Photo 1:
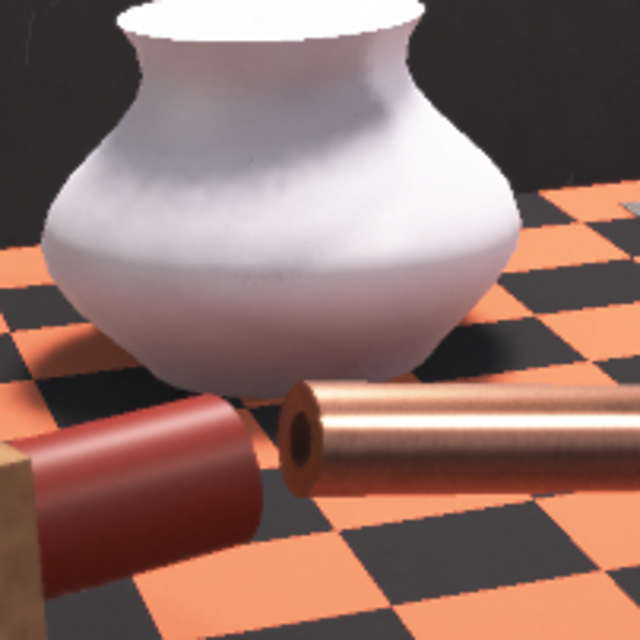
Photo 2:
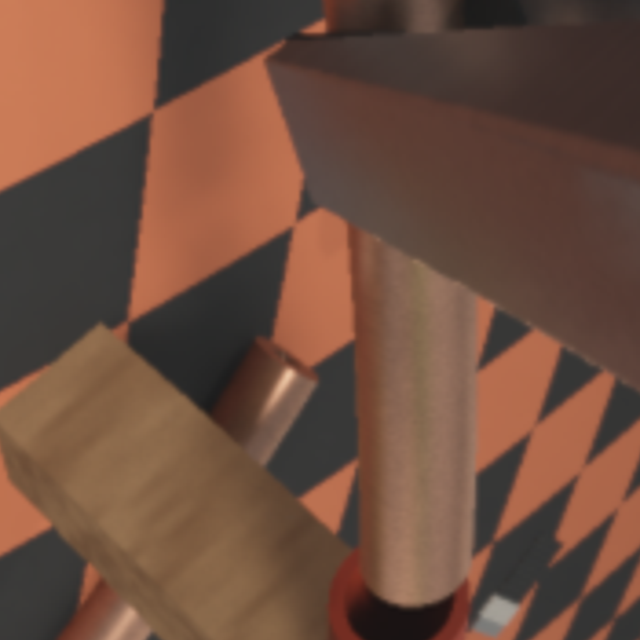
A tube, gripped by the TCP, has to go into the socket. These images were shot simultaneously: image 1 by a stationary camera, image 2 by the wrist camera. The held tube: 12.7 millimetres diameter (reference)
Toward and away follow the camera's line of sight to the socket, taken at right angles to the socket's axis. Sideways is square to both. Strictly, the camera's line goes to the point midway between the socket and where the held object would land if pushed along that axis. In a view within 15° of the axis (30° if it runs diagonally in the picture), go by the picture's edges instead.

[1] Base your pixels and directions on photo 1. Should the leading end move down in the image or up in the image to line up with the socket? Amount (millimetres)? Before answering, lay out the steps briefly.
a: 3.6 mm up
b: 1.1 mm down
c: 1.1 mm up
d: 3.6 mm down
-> Leading end at [300, 439], socket at [222, 470]
Gap along the axis ≈ 9.2 mm
Pushed straight in, it lands at [225, 459]
Its miss has a component of 9.8 px up in the image
Scale that way ≈ 9.29 px/mm
Offset = 9.8 / 9.29 = 1.1 mm
So: b
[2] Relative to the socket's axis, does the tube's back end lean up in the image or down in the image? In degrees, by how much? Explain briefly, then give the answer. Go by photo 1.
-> Leading end at [300, 439]
30 mm back along its center line: [541, 438]
If it were straight, that would be at [522, 381]
The difference has a component of 59.8 px down in the image
At about 8.59 px/mm, that's 59.8 / 8.59 = 7.0 mm
Its back end leans asin(7.0 / 30) = 13° that way, so its leading end points up in the image
So: 13° down
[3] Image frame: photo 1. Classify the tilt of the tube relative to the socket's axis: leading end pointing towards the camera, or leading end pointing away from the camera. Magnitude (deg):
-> 5° away
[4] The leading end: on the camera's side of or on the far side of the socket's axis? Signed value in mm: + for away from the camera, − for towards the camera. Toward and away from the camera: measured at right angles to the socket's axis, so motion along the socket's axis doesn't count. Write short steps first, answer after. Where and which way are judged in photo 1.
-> Photo 1: leading end at [300, 439], socket at [222, 470]
Photo 2: leading end at [415, 559], socket at [399, 598]
Let g be the gap along the axis, d the offset away from photo 1's camera, and s the offset downward in photo 1
s ≈ -1.1 mm
In photo 1 it looks 8.8 mm out along the axis: 0.89 g - 0.45 d = 8.8
In photo 2 it looks 1.6 mm across the axis (right is positive): -0.91 d - 0.42 s = 1.6
Solving: g = 9.3 mm, d = -1.3 mm
So: -1.3
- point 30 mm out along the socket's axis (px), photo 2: [406, 448]
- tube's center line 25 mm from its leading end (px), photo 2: [416, 378]
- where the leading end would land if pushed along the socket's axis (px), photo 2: [412, 601]
